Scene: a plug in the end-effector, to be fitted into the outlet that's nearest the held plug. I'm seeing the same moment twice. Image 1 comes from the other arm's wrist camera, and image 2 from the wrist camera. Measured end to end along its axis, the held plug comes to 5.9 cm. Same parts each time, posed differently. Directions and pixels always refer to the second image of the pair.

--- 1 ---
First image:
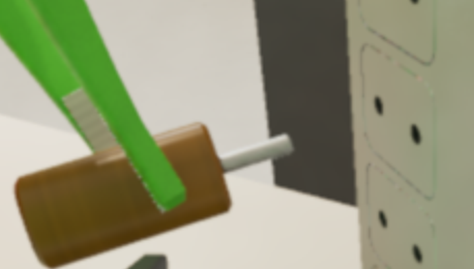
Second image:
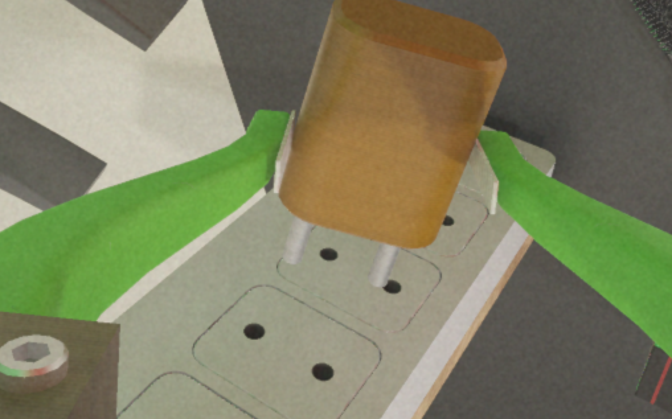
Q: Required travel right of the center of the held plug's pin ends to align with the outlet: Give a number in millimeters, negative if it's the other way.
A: -7.8
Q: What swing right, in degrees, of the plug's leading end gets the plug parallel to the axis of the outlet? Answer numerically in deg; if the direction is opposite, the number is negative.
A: 9.4
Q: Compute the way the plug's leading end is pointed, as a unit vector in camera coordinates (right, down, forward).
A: [-0.26, 0.88, 0.39]

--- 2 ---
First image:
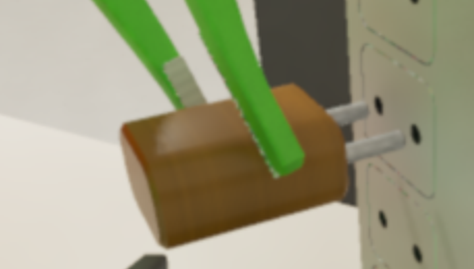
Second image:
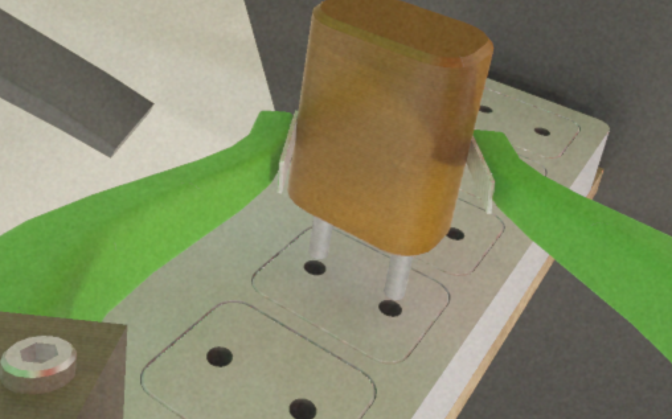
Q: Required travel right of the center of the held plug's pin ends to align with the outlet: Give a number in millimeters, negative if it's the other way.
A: -0.1
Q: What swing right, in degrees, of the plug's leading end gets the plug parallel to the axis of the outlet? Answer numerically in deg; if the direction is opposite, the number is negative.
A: 0.1
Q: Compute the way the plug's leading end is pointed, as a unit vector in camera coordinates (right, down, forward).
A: [-0.13, 0.91, 0.40]

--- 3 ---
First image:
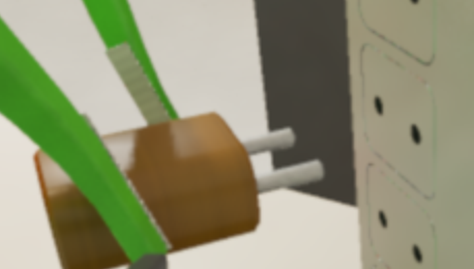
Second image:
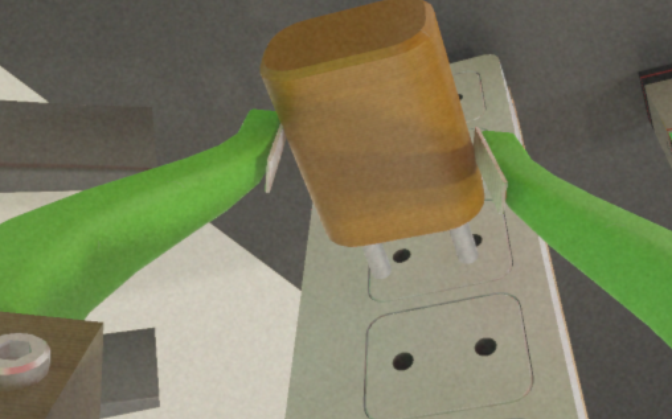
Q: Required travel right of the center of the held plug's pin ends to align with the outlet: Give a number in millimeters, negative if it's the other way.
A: -3.5
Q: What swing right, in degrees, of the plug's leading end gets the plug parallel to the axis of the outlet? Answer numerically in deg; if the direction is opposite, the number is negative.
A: 2.0
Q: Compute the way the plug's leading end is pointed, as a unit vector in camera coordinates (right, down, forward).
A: [0.31, 0.85, 0.43]
